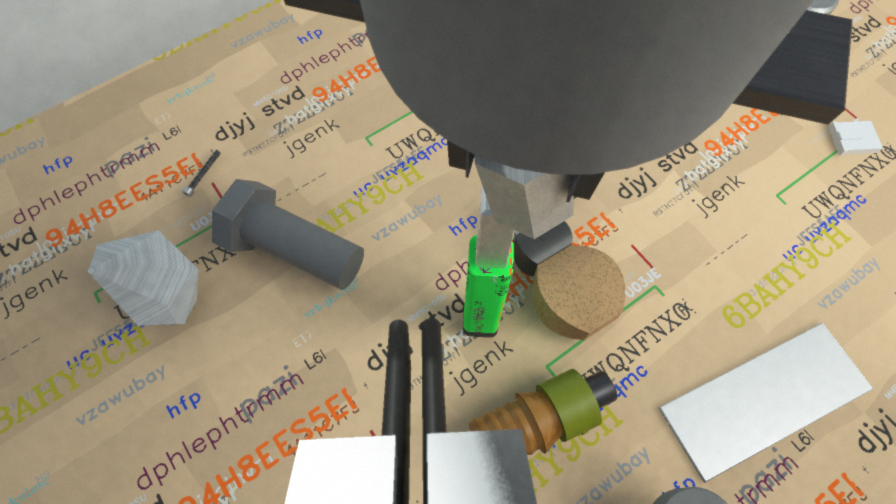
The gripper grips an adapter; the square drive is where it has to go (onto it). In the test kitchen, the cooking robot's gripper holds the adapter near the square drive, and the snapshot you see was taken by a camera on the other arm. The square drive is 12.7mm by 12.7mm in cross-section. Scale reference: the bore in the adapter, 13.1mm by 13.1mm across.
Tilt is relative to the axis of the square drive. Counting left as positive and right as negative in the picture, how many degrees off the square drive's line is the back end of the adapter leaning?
10°
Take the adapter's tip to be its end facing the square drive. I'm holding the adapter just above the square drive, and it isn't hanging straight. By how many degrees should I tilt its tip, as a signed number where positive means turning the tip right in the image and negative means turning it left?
-10°
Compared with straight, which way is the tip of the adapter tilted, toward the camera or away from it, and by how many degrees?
Away from the camera, 9°
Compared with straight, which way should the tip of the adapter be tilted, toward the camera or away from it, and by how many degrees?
Toward the camera, 9°
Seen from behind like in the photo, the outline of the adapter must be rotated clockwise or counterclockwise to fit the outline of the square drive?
clockwise
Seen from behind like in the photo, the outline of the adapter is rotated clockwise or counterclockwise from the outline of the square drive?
counterclockwise
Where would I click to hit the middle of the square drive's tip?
(500, 197)
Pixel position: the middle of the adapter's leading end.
(532, 197)
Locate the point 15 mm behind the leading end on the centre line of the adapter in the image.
(529, 178)
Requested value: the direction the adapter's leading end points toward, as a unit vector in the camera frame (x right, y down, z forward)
[0.19, 0.31, 0.93]
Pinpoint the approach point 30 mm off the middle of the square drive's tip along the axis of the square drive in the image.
(508, 147)
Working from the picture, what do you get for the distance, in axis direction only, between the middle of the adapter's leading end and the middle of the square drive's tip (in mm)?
3.5 mm
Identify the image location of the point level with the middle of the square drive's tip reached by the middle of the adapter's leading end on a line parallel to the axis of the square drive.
(531, 202)
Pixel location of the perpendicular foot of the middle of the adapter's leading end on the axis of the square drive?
(501, 192)
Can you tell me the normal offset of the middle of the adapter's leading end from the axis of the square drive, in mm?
10.6 mm
